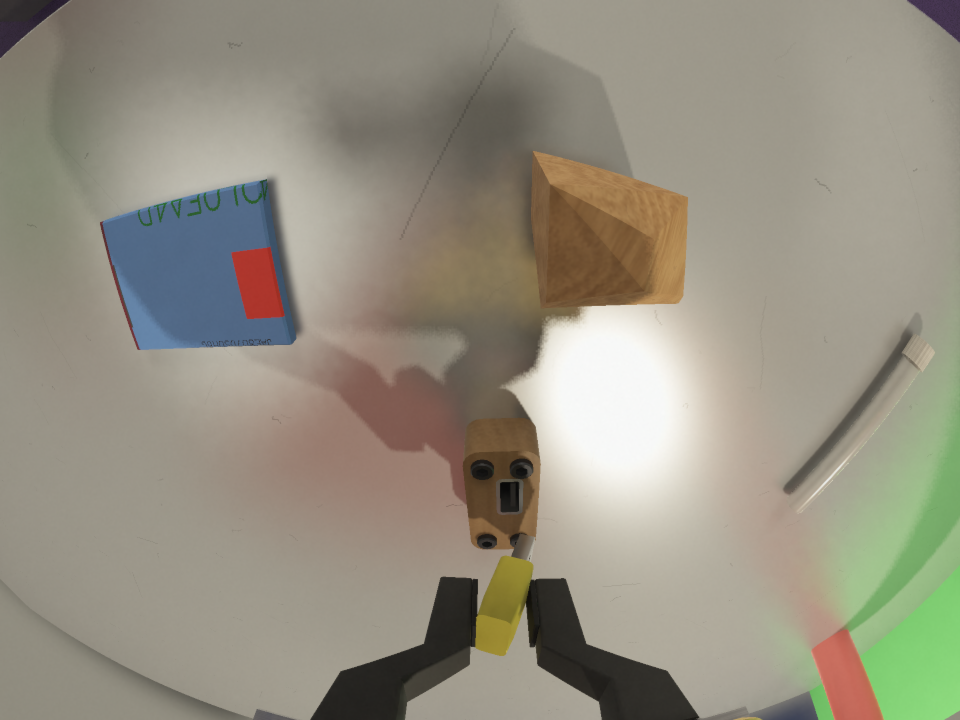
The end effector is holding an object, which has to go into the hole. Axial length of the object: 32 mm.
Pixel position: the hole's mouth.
[509, 497]
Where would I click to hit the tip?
[525, 549]
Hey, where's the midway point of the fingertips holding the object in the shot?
[502, 591]
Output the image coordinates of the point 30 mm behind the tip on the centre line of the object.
[494, 629]
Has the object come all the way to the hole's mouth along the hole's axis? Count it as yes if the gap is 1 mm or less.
no
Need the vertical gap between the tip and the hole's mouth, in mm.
6 mm
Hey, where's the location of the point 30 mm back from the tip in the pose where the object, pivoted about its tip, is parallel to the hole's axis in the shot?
[530, 645]
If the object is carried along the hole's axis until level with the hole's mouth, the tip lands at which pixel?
[524, 532]
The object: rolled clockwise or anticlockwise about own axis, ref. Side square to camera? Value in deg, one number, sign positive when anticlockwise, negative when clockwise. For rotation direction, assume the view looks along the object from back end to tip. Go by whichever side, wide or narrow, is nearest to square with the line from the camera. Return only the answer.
+7
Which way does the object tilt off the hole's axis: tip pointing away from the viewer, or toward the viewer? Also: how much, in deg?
away, 13 deg
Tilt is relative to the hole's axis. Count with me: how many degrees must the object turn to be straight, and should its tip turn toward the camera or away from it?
13 degrees, toward the camera.
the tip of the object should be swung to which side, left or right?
left
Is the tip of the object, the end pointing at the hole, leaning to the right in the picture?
Yes
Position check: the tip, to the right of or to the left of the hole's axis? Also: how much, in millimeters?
right, 4 mm
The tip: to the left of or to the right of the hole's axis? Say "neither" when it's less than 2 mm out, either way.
right
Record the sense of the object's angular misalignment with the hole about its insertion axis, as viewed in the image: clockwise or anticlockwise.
clockwise
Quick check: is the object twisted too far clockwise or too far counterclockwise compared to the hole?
clockwise
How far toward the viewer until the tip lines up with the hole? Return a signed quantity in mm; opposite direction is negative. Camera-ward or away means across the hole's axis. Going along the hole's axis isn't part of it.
+16
